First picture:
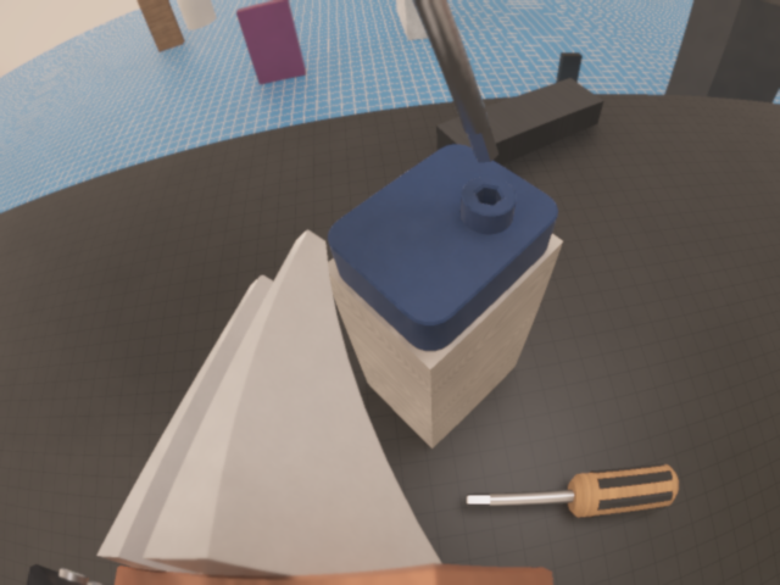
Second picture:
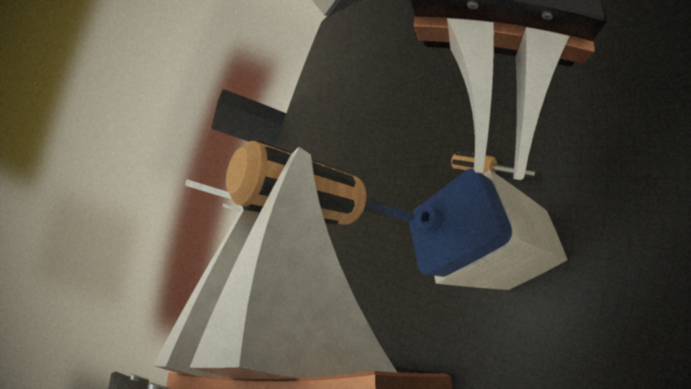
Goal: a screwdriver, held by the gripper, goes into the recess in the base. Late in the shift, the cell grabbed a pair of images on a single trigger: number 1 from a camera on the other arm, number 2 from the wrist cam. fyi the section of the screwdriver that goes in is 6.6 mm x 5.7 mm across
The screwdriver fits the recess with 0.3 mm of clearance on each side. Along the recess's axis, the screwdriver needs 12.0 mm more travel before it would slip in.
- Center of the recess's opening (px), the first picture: [489, 194]
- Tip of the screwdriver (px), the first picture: [486, 155]
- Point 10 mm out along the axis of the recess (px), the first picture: [491, 167]
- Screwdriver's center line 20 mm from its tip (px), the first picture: [465, 92]
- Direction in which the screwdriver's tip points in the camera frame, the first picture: [0.38, 0.51, 0.77]
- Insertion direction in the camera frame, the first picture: [0.09, 0.52, 0.85]
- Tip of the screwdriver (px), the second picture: [410, 216]
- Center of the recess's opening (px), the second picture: [424, 216]
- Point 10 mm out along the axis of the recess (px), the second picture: [412, 212]
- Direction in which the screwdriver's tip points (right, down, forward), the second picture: [0.68, 0.19, 0.71]
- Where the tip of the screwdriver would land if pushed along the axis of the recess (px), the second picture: [424, 221]
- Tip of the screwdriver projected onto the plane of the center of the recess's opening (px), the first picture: [483, 188]

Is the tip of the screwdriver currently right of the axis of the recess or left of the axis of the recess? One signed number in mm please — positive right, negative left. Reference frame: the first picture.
-2

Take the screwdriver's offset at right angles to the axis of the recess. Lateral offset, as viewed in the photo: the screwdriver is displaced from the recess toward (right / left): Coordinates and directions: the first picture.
Left

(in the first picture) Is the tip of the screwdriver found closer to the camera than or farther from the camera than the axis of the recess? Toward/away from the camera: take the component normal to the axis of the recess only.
Farther

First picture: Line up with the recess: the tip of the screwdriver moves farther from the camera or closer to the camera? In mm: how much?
2 mm closer

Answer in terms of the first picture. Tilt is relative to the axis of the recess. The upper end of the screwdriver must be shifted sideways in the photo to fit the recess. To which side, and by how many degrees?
Right, 17°

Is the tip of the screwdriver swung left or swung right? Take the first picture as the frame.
It's swung right.

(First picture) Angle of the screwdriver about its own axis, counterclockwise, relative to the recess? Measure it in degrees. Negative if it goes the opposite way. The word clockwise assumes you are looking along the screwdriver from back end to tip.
0

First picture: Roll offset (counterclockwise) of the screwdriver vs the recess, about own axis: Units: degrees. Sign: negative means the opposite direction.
0

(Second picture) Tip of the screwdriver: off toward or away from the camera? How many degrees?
Away, 17°

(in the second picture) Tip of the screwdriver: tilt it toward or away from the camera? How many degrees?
Toward, 17°
